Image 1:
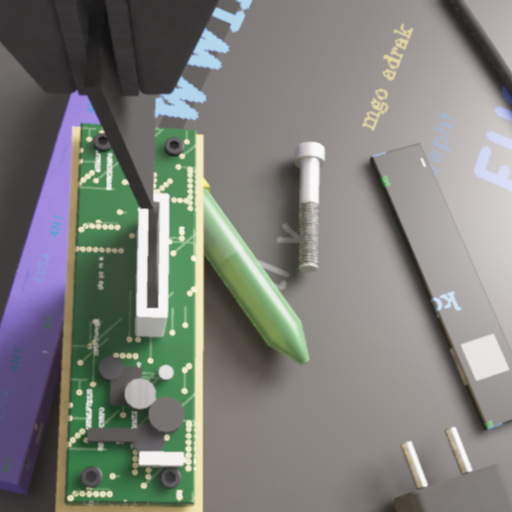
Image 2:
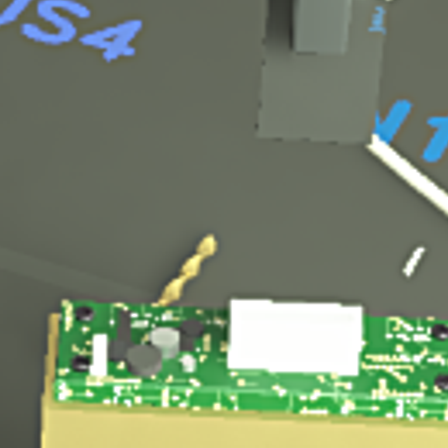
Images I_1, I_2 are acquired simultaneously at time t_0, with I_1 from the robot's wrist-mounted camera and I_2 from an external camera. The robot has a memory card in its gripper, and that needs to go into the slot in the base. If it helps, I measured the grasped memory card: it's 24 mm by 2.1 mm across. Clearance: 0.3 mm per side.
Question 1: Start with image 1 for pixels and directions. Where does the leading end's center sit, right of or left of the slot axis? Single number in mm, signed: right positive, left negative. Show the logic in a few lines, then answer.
Leading end at (148, 141), slot at (153, 253)
Gap along the axis ≈ 44.3 mm
Pushed straight in, it lands at (139, 251)
Its miss has a component of 14.0 px left
Scale that way ≈ 4.73 px/mm
Offset = 14.0 / 4.73 = 3.0 mm
So: -3.0

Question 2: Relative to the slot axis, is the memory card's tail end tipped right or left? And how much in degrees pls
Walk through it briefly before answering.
Leading end at (148, 141)
30 mm back along its center line: (100, 14)
If it were straight, that would be at (159, 17)
The difference has a component of 59.3 px left
At about 8.0 px/mm, that's 59.3 / 8.0 = 7.4 mm
Its tail end leans asin(7.4 / 30) = 14° that way, so its leading end points right
So: 14° left

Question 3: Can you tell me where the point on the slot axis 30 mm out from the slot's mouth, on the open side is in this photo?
(161, 187)

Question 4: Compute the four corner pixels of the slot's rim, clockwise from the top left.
(148, 200), (160, 201), (158, 308), (146, 308)

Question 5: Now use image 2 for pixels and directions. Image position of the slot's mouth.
(296, 313)

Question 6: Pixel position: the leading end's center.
(314, 139)

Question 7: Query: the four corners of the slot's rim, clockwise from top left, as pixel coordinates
(240, 306), (353, 311), (353, 319), (240, 314)

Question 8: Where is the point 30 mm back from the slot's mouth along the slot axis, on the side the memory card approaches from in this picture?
(307, 203)

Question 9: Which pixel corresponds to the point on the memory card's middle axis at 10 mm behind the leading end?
(319, 94)

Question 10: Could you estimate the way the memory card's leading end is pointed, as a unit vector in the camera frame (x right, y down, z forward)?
[-0.07, 0.90, 0.44]

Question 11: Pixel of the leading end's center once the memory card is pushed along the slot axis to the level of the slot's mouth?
(298, 304)
